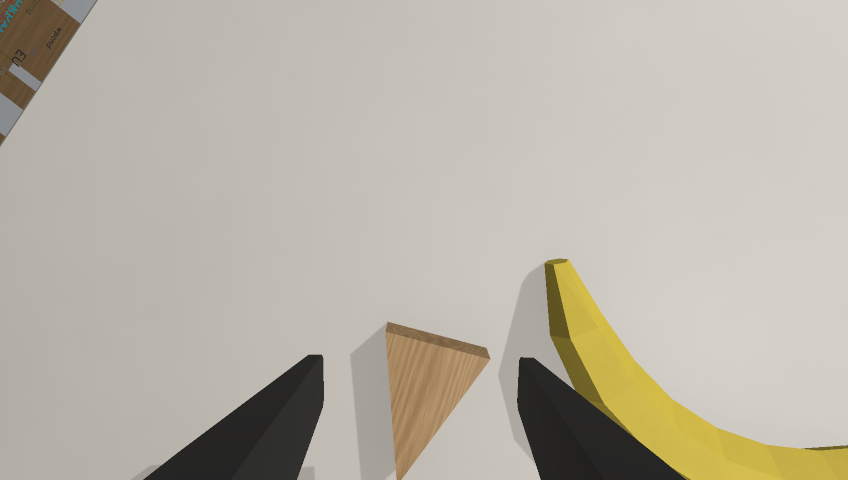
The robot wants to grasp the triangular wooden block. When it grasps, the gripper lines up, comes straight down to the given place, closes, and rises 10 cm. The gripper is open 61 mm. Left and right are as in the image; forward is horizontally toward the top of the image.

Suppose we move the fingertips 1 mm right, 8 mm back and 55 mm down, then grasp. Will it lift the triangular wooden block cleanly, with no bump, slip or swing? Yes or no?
Yes

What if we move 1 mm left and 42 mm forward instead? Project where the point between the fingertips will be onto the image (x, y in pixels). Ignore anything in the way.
[417, 246]

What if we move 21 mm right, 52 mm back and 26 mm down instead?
[475, 476]
